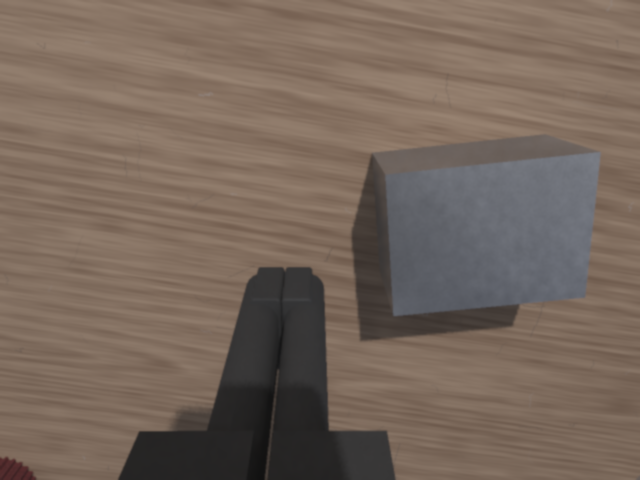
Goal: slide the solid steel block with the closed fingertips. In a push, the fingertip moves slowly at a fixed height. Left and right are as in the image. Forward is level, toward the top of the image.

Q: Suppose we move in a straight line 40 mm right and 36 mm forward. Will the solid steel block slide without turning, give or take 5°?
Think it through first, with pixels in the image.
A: The push goes from (285, 299) to (411, 196).
In the image, it goes mostly right.
The center of mass is at (472, 221).
The push's line passes above the center of mass.
Pushing right, above the center of mass, turns it clockwise.
Answer: No

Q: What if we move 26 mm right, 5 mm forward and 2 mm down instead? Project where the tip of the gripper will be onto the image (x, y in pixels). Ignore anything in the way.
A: (361, 285)

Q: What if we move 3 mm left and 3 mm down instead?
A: (278, 296)

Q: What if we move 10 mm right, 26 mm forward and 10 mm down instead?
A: (314, 217)
